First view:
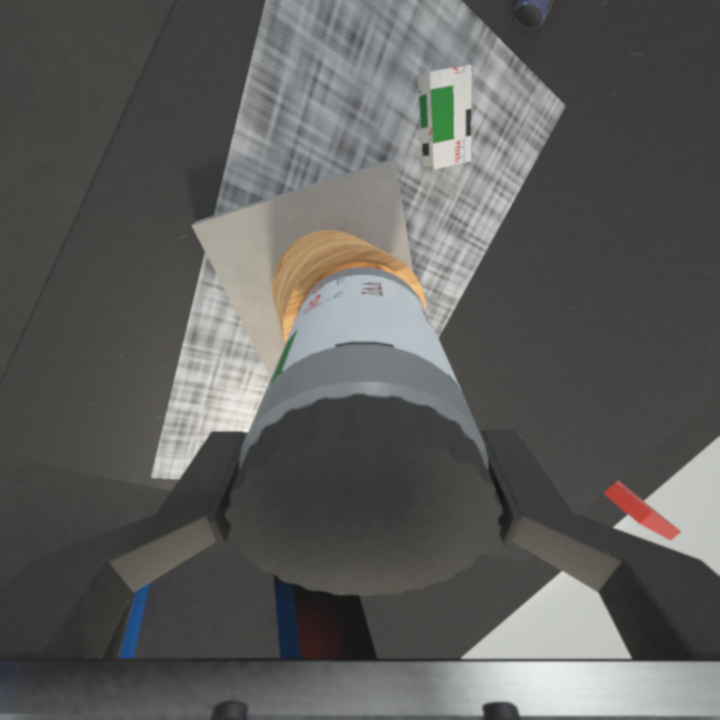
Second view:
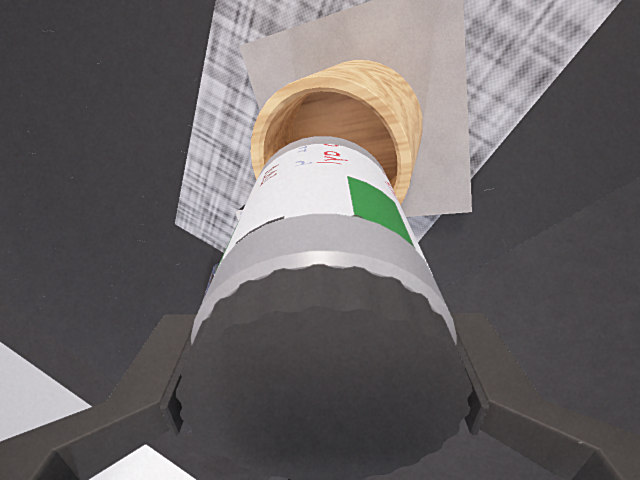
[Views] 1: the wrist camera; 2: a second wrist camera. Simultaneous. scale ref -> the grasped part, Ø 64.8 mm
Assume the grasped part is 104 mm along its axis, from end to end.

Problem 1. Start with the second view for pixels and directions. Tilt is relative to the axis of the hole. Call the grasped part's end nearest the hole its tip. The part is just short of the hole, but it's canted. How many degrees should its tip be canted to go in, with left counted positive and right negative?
-18.2°
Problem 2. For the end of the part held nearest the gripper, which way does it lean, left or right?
right
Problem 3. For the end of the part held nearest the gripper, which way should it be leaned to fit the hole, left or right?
left
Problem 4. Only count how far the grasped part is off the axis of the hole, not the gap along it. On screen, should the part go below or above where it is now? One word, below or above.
above
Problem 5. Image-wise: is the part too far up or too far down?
Too far down
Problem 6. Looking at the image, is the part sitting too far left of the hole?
No
